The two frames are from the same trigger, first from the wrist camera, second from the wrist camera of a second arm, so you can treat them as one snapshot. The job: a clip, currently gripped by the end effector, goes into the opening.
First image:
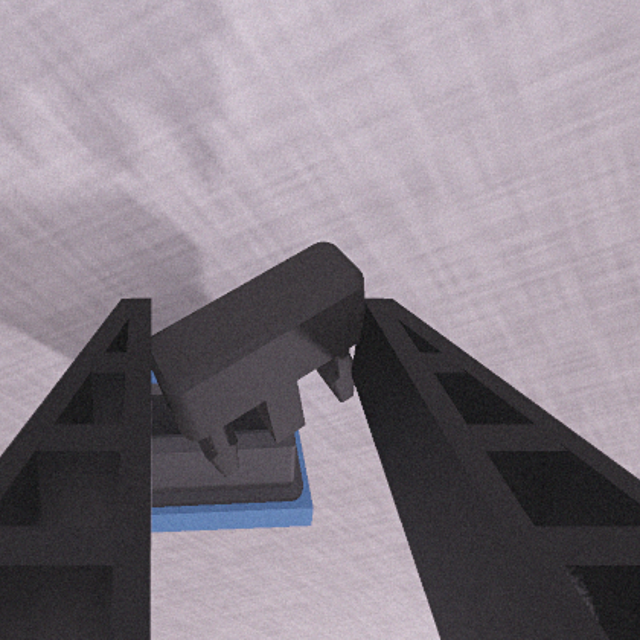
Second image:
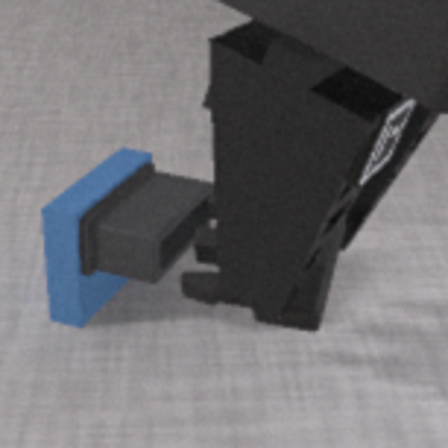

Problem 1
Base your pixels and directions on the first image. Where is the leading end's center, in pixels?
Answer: (279, 416)
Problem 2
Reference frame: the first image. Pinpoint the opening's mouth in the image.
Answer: (197, 413)
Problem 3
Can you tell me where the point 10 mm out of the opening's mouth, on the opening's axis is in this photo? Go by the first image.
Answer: (193, 388)
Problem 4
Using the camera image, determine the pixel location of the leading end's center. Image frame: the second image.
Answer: (197, 243)
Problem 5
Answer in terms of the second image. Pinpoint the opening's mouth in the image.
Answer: (186, 231)
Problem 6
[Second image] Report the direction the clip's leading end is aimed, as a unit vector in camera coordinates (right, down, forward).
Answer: [-0.98, -0.19, 0.11]
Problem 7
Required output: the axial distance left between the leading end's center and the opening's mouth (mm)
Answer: 10.1
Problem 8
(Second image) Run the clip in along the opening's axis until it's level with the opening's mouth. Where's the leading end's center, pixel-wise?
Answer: (160, 235)
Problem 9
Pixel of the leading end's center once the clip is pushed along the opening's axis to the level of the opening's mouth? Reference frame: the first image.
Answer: (278, 441)
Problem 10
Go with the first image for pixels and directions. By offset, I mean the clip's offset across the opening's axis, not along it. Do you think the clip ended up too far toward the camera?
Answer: Yes
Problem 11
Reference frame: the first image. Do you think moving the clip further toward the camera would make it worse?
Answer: Yes
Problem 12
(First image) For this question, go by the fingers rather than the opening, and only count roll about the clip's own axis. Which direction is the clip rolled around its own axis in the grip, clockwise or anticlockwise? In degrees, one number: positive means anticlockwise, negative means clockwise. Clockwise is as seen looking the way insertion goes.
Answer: 24
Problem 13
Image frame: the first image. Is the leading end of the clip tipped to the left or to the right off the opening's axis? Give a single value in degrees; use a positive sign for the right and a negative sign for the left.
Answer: 7
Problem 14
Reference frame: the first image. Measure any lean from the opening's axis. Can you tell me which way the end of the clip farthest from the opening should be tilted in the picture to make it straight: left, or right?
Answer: Right
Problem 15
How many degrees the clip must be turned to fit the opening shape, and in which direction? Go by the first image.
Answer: 24° clockwise
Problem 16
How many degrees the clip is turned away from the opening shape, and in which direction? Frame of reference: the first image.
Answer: 24° counterclockwise
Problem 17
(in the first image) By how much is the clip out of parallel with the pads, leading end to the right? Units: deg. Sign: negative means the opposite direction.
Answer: 14
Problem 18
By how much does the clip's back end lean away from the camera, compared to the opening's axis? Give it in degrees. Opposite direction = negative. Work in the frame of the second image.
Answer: 6
